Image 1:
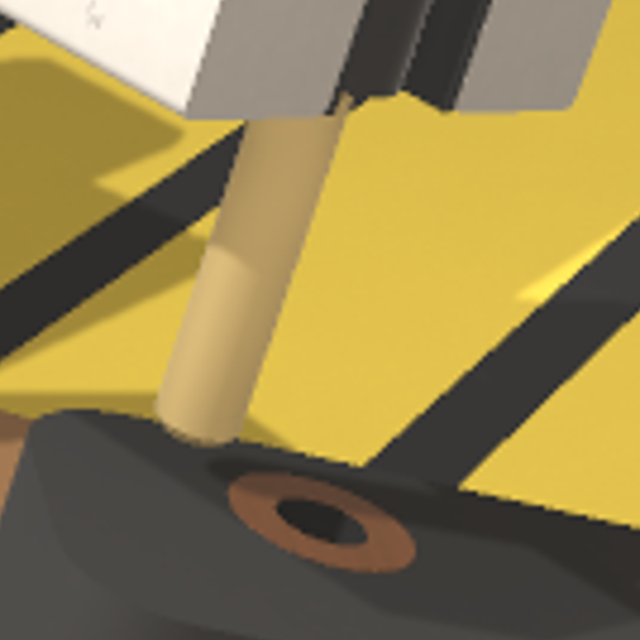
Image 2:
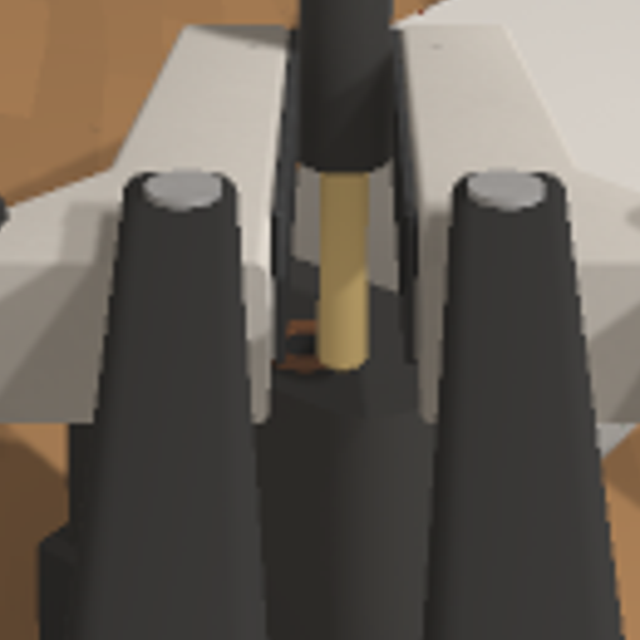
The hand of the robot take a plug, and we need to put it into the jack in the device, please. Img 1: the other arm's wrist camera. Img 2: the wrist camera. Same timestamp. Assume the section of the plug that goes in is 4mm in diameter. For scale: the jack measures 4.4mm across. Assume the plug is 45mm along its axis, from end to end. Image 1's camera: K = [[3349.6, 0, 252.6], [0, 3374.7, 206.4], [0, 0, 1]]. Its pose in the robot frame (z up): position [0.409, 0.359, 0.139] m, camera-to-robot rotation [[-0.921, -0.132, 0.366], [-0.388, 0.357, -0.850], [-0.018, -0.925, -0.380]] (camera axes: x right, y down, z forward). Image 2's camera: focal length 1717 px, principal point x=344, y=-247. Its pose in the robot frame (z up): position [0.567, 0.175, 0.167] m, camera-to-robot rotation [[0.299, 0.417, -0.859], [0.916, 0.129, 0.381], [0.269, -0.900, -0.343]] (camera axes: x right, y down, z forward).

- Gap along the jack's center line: 2 mm
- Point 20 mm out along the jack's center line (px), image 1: x=468, y=112
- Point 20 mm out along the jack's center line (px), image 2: x=305, y=124
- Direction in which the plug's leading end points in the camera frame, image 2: [-0.01, 0.99, 0.16]
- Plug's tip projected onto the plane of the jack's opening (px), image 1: x=181, y=464
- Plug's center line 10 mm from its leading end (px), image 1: x=260, y=230
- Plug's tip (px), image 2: x=342, y=362
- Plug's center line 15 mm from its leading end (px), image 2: x=343, y=191
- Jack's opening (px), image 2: x=306, y=344

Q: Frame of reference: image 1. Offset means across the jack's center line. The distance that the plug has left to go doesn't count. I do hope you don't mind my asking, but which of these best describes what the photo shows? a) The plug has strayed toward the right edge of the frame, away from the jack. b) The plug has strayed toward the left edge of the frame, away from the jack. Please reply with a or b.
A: b

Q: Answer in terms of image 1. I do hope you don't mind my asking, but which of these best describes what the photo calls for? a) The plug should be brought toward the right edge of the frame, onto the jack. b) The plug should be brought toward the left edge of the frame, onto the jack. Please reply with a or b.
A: a
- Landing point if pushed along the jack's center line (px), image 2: x=342, y=381
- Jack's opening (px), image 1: x=321, y=522
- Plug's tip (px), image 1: x=192, y=432
